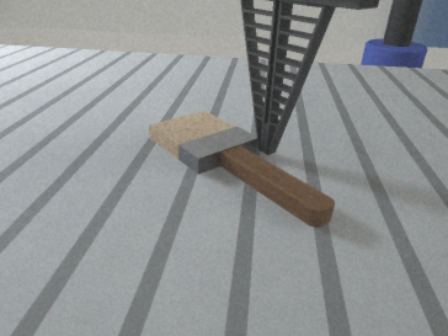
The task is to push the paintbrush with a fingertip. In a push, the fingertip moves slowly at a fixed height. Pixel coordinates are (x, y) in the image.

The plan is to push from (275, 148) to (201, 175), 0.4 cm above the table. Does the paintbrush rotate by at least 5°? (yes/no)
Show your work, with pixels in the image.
In the image, it goes mostly left.
The center of mass is at (222, 150).
The push's line passes below the center of mass.
Pushing left, below the center of mass, turns it clockwise.
Answer: yes
